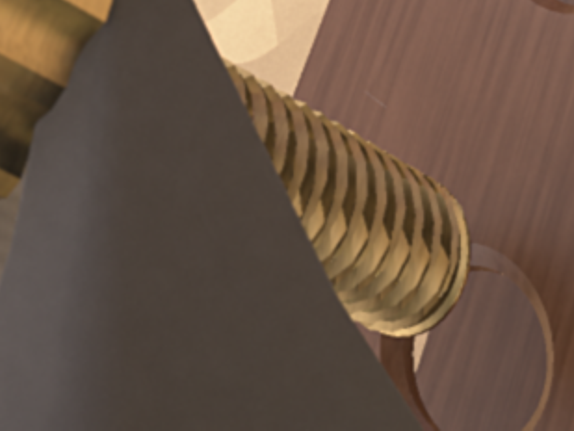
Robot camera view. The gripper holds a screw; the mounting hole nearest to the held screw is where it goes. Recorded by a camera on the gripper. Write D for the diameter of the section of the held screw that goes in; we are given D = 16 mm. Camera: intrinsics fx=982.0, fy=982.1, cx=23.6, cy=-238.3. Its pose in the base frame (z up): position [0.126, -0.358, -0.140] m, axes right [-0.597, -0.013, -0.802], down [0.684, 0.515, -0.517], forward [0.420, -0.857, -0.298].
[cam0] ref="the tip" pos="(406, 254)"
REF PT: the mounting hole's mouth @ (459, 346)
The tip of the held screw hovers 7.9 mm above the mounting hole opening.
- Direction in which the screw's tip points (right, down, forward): [0.80, 0.52, 0.30]
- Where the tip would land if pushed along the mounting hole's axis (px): (459, 282)

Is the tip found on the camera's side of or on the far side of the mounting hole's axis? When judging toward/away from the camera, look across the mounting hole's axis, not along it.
Far side

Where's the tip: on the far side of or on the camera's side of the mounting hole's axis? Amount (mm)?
Far side, 2 mm

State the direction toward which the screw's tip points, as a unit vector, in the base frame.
[0.00, 0.00, -1.00]

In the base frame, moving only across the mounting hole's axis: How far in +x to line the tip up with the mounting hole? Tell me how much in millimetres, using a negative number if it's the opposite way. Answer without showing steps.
2

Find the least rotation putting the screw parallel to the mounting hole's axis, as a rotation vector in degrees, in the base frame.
[0, 0, 0]

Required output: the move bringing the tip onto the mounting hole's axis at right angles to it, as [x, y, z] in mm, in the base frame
[2.5, 5.4, 0.0]

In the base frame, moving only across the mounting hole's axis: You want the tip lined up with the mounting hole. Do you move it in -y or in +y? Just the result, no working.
+y

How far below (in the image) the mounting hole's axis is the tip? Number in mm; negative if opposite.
-6

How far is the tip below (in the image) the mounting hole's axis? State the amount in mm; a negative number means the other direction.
-6
